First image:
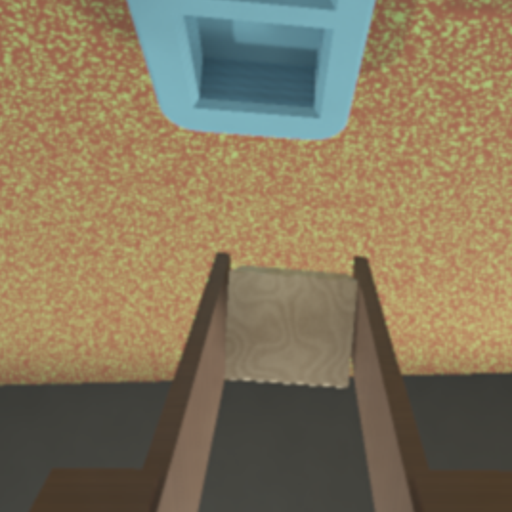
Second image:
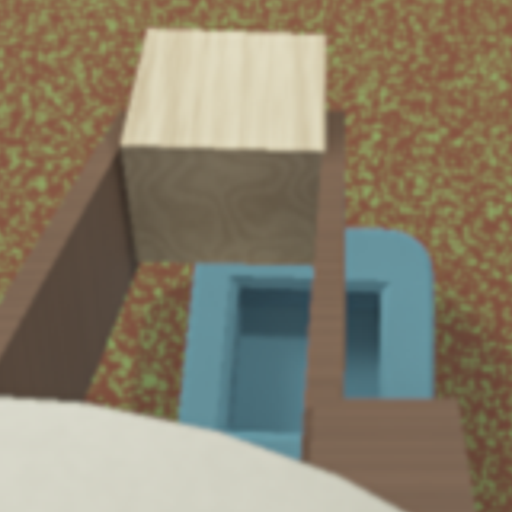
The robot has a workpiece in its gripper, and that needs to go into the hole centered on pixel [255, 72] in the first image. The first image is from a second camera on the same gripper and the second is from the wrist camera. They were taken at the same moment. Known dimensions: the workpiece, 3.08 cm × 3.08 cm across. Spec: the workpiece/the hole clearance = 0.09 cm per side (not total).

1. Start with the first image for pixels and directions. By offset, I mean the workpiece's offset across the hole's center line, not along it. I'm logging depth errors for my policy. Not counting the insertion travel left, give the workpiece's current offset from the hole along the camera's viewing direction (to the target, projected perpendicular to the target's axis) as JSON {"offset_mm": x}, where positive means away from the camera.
{"offset_mm": 14.4}
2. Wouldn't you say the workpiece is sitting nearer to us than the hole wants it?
No
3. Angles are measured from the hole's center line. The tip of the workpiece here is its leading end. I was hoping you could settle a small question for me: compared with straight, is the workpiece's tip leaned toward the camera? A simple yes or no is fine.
Yes
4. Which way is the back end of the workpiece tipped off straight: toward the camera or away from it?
The back end is tipped away from the camera.
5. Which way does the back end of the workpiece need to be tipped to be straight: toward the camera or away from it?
The back end needs to be tipped toward the camera.
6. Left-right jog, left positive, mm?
12.9 mm
